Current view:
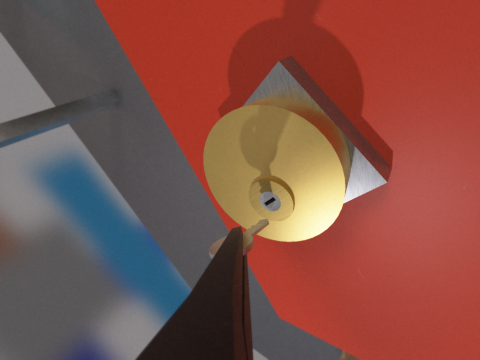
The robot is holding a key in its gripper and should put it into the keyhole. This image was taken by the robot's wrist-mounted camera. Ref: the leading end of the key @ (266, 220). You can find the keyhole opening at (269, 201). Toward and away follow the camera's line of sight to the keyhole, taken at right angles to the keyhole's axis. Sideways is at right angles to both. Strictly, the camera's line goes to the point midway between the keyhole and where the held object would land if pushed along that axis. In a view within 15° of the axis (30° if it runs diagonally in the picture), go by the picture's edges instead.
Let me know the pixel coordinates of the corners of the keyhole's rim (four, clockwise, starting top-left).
(264, 203), (273, 196), (276, 199), (266, 205)

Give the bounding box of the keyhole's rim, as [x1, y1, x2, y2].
[264, 196, 276, 205]

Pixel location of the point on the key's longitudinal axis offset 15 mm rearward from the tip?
(251, 230)

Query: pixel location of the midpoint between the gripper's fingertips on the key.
(239, 236)

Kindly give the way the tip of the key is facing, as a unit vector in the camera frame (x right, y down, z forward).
[0.64, -0.26, 0.73]

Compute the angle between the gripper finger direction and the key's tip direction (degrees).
36

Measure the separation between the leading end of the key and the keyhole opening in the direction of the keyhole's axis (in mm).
6

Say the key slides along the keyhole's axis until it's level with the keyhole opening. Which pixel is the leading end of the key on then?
(269, 214)

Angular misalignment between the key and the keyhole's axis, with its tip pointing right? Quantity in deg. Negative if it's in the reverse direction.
13

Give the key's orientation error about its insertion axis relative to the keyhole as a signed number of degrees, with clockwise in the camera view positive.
25°

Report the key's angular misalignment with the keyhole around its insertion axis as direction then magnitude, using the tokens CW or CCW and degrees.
CW 25

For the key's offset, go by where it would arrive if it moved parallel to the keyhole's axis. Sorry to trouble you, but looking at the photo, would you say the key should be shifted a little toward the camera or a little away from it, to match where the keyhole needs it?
toward

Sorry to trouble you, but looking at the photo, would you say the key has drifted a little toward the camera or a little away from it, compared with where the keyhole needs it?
away

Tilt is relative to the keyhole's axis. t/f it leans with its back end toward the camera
true

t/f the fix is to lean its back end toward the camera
false
